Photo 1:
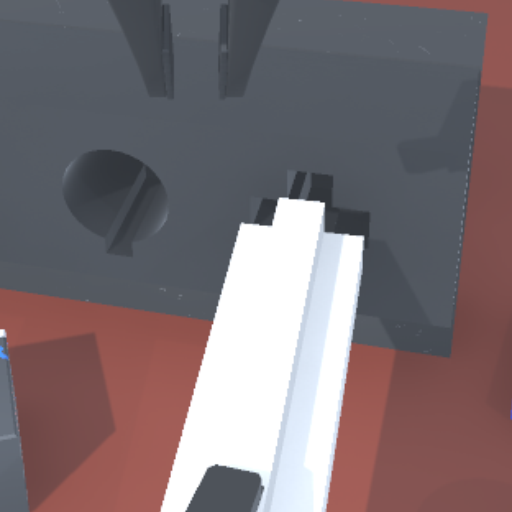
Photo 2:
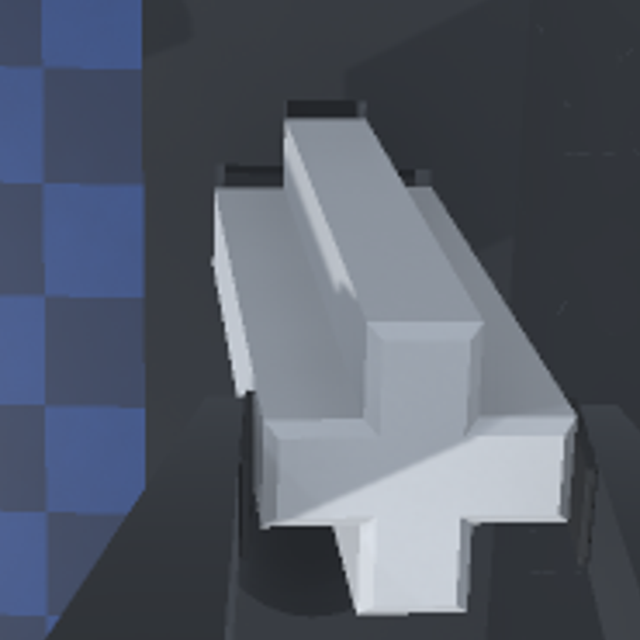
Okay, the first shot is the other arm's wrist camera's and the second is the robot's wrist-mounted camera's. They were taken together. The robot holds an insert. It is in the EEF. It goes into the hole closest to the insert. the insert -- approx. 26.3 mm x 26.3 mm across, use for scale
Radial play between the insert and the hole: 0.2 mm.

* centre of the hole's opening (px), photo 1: x=308, y=222
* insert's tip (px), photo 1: x=302, y=242
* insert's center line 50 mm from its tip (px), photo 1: x=262, y=429
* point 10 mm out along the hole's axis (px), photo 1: x=300, y=250
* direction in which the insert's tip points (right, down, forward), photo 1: [0.21, -0.59, 0.78]
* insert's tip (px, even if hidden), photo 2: x=321, y=224
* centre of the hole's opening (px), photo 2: x=322, y=206
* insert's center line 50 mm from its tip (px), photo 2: x=372, y=355
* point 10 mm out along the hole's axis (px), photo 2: x=322, y=229
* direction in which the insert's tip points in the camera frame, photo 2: [-0.08, -0.37, 0.93]
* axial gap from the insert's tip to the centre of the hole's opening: 7 mm
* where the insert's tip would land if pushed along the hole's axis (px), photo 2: x=321, y=206
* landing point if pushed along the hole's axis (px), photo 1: x=308, y=222
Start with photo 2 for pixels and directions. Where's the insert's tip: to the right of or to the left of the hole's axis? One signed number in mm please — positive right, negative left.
0
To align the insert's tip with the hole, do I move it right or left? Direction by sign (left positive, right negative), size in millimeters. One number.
0
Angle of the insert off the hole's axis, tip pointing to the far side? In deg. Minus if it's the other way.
2
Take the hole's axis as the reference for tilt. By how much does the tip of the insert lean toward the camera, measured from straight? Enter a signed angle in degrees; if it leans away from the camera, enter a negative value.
-2°
